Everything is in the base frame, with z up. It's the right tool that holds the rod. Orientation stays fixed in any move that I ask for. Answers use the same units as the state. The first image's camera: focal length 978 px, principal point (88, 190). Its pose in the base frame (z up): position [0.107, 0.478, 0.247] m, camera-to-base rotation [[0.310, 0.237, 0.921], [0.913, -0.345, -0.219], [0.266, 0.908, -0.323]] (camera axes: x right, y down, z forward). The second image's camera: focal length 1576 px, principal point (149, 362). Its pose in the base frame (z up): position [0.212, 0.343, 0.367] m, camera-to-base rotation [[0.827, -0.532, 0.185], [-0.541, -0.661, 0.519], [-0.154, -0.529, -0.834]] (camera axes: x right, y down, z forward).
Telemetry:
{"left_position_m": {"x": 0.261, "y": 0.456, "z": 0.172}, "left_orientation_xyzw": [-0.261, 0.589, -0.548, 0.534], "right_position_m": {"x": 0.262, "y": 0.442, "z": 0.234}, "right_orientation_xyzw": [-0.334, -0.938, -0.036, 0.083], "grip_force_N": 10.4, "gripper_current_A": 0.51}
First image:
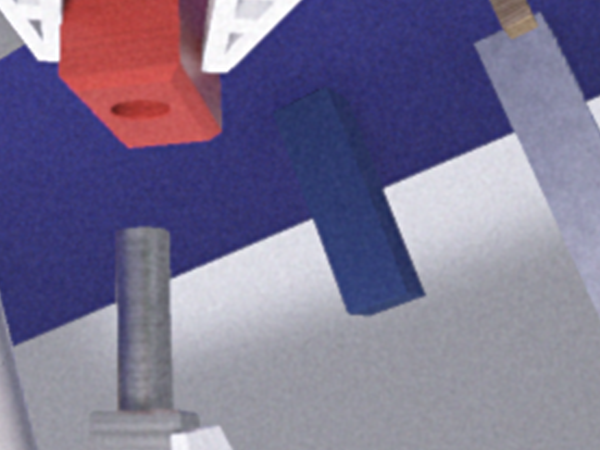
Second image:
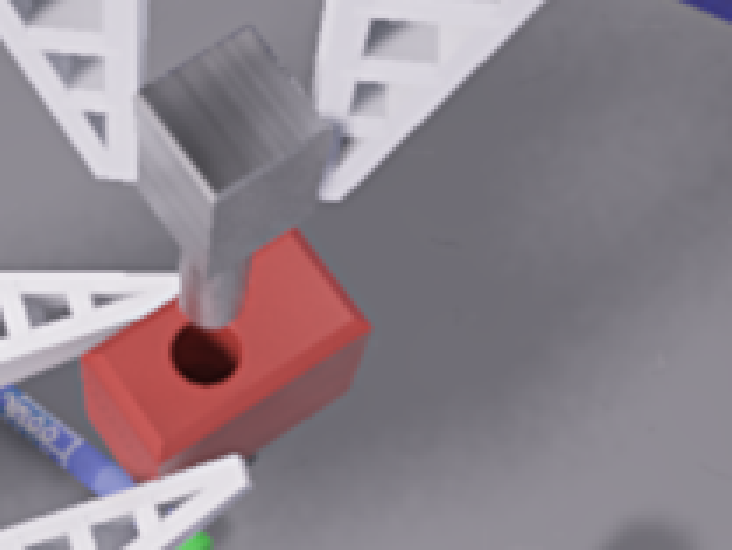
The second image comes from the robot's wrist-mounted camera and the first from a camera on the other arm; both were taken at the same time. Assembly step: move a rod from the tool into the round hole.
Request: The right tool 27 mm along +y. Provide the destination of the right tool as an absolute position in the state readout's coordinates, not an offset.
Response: {"x": 0.262, "y": 0.469, "z": 0.234}

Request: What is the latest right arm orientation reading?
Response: [-0.334, -0.938, -0.036, 0.083]
